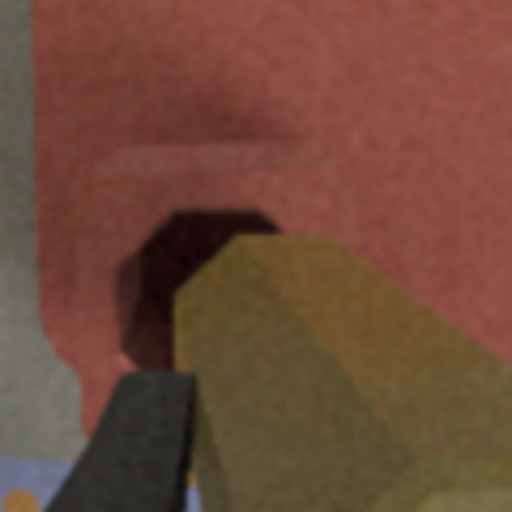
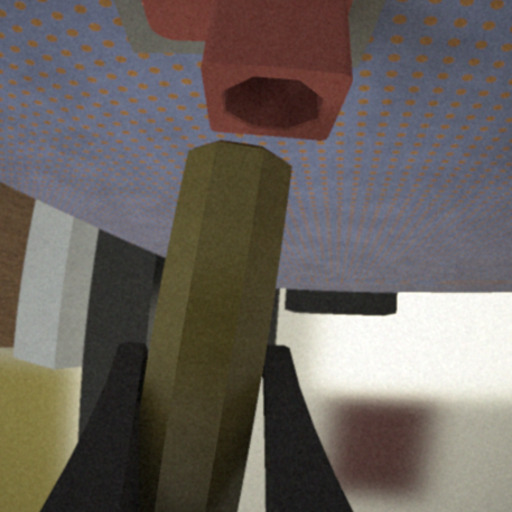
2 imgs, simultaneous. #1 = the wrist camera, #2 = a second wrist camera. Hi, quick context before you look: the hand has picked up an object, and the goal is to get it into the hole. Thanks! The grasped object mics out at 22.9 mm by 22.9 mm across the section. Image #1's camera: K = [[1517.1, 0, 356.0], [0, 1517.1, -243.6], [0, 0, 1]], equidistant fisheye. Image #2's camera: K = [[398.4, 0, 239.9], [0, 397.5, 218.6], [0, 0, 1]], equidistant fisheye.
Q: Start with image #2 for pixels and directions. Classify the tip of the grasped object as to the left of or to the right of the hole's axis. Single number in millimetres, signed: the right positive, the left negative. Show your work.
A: Leading end at (240, 161), hole at (272, 106)
Gap along the axis ≈ 15.7 mm
Pushed straight in, it lands at (245, 103)
Its miss has a component of 27.3 px to the left
Scale that way ≈ 4.1 px/mm
Offset = 27.3 / 4.1 = 6.7 mm
=> -6.7
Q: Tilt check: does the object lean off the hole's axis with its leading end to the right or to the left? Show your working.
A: Leading end at (240, 161)
50 mm back along its center line: (202, 385)
If it were straight, that would be at (219, 387)
The difference has a component of 17.4 px to the left
At about 4.79 px/mm, that's 17.4 / 4.79 = 3.6 mm
Its back end leans asin(3.6 / 50) = 4° that way, so its leading end points to the right
=> Right
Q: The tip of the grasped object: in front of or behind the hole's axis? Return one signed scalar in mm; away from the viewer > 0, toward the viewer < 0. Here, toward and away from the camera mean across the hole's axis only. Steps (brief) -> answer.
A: Leading end at (240, 161), hole at (272, 106)
Gap along the axis ≈ 15.7 mm
Pushed straight in, it lands at (245, 103)
Its miss has a component of 1.2 px toward the viewer
Scale that way ≈ 2.08 px/mm
Offset = 1.2 / 2.08 = 0.6 mm
=> -0.6
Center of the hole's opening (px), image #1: (219, 310)
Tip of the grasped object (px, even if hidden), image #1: (282, 337)
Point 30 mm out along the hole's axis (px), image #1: (218, 358)
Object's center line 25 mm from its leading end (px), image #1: (313, 385)
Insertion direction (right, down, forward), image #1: [-0.09, 0.20, 0.98]
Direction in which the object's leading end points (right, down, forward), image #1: [-0.16, 0.20, 0.97]
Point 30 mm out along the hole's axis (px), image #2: (265, 225)
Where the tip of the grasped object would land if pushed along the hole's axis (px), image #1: (277, 314)
